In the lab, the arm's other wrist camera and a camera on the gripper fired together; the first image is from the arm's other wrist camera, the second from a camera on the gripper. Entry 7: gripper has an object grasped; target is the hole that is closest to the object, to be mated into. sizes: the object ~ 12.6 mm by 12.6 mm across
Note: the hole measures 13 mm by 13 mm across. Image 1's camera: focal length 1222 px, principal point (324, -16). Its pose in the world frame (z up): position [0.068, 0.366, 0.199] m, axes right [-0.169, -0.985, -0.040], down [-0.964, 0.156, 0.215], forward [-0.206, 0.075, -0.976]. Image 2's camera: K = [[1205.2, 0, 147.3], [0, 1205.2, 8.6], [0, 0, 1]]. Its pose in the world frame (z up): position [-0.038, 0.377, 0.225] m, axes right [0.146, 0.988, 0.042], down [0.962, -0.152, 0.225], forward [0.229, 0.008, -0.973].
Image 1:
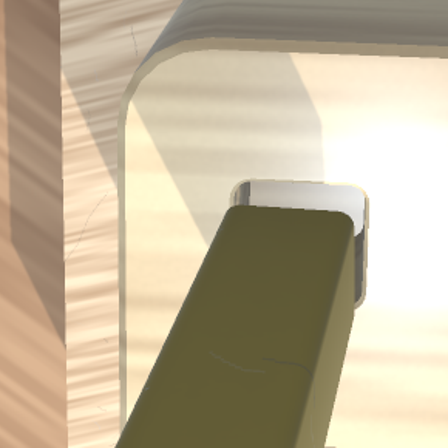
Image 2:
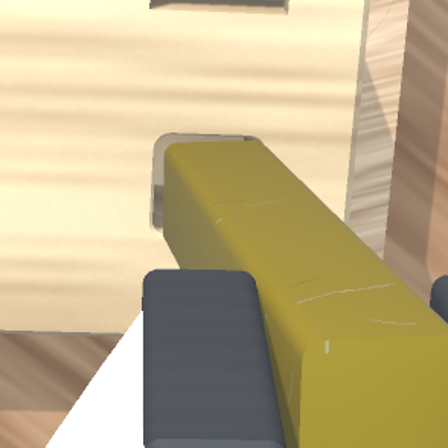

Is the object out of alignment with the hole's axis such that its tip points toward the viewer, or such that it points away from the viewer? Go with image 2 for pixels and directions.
Away
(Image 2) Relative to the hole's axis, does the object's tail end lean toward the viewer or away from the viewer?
Toward
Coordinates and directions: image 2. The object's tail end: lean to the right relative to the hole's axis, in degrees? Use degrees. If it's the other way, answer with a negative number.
8
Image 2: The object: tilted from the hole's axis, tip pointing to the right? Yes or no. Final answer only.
No
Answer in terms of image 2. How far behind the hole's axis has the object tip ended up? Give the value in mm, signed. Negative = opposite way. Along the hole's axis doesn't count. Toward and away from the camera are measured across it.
0
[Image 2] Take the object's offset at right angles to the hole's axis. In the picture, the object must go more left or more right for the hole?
More left
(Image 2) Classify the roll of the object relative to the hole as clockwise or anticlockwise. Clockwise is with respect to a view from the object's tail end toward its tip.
Anticlockwise
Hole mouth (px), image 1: (298, 246)
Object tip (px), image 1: (289, 266)
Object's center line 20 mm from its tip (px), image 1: (246, 393)
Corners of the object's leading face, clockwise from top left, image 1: (224, 203), (354, 212), (354, 327), (228, 318)
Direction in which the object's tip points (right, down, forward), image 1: [0.15, -0.30, 0.94]
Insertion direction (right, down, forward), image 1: [0.04, -0.22, 0.98]
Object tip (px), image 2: (215, 192)
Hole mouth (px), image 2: (207, 187)
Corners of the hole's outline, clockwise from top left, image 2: (157, 135), (263, 139), (256, 238), (151, 235)
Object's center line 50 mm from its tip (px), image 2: (346, 370)
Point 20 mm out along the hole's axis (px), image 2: (224, 256)
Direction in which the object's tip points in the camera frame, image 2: [-0.16, -0.13, 0.98]
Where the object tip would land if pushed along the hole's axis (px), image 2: (212, 182)
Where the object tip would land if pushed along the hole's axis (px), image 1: (292, 251)
